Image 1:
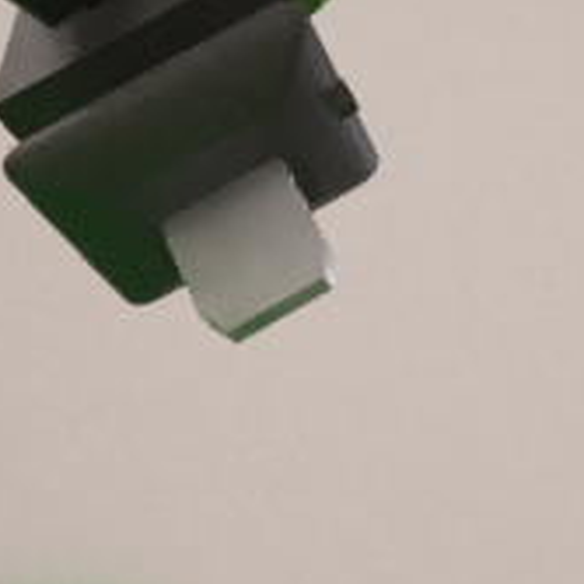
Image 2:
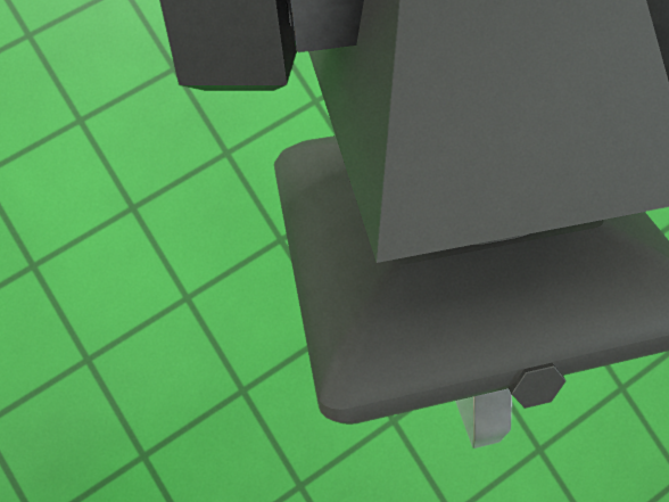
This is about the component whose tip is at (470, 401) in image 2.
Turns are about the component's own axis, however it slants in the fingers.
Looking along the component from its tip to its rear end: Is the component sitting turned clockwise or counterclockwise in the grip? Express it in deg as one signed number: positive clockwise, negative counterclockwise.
16
